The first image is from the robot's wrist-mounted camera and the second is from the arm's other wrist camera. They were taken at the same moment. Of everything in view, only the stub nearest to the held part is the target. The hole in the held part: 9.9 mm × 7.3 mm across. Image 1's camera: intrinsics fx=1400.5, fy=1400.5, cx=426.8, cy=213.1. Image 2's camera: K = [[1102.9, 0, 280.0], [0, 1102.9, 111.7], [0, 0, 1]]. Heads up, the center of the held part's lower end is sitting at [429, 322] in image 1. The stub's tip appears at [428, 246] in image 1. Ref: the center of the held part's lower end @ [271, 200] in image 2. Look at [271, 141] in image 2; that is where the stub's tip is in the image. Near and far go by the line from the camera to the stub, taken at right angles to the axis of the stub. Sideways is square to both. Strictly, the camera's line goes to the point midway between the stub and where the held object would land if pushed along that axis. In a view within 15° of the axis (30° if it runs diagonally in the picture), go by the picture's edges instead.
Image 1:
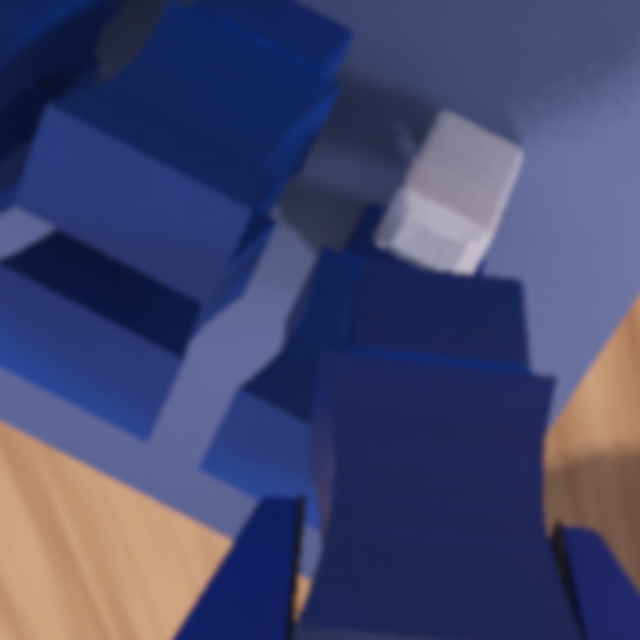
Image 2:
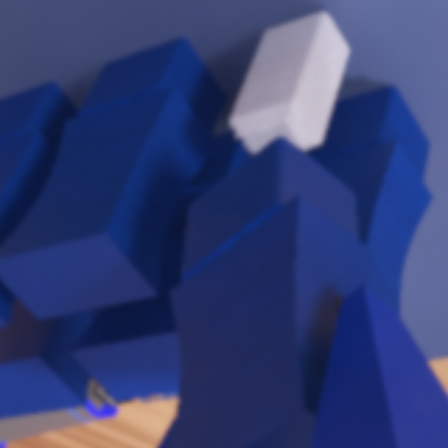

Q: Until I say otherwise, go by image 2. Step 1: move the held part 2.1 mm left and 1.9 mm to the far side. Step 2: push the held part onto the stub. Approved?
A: No. Tilt the held part's tail end 11° left and 9° to the far side, pivoting on its leading end. Twist it 15° clockwise, as seen from its tail end. Then make that move, and slide it straight on.
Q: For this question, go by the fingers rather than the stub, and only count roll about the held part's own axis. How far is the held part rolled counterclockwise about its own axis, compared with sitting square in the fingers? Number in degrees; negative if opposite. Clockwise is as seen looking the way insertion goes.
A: 0
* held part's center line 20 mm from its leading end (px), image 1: [430, 494]
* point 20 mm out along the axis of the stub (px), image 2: [227, 269]
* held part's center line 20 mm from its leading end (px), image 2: [269, 336]
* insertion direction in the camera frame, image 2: [0.23, -0.65, 0.73]
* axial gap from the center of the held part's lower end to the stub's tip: 10.6 mm
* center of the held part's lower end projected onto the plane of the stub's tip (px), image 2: [292, 136]
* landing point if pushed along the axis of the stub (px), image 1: [455, 261]
